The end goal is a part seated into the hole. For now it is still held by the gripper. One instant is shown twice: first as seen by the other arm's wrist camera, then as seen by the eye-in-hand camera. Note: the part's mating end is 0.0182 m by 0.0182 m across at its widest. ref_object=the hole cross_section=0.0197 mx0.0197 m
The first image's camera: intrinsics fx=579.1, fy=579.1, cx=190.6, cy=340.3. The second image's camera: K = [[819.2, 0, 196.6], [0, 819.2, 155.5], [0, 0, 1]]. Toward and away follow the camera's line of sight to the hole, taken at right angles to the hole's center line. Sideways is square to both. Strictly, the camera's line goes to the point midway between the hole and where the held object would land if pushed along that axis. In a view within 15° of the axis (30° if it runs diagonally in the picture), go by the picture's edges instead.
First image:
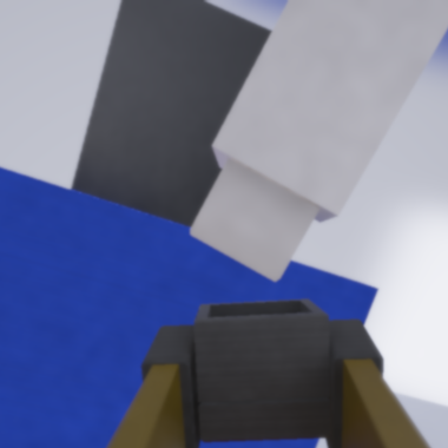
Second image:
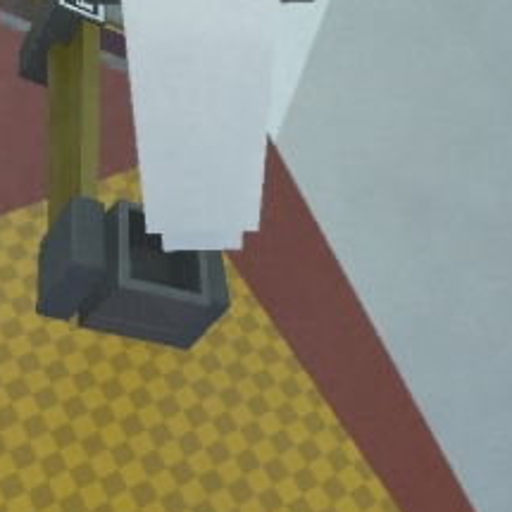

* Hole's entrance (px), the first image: [257, 308]
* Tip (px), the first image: [234, 257]
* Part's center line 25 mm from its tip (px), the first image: [300, 138]
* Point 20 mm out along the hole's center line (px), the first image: [253, 207]
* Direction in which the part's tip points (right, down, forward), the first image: [-0.48, 0.86, 0.18]
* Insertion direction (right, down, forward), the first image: [0.06, 0.98, 0.18]
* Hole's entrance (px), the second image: [164, 250]
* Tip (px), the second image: [201, 218]
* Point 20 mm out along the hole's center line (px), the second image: [208, 209]
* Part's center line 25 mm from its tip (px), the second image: [200, 155]
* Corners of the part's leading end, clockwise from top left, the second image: [165, 190], [235, 188], [239, 249], [165, 250]
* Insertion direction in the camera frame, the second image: [-0.52, 0.55, 0.65]
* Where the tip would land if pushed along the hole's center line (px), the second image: [178, 240]
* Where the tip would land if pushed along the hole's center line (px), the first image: [236, 312]

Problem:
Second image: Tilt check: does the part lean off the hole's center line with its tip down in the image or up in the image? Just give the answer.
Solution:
Down

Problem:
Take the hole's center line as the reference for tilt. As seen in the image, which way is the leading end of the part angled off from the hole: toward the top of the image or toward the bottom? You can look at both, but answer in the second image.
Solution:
bottom

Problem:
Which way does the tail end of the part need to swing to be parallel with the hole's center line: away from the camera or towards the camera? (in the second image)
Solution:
Away

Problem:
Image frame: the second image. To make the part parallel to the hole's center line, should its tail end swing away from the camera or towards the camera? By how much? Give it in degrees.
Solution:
22 deg away

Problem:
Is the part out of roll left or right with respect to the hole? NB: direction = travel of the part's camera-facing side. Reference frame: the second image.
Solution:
Left

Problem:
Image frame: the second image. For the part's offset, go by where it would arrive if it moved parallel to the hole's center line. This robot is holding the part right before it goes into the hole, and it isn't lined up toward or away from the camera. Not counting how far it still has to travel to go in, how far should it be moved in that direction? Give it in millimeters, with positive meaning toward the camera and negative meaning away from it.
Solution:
+6 mm

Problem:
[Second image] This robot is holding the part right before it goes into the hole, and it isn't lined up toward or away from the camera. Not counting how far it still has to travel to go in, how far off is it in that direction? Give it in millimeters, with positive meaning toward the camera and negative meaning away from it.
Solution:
-6 mm
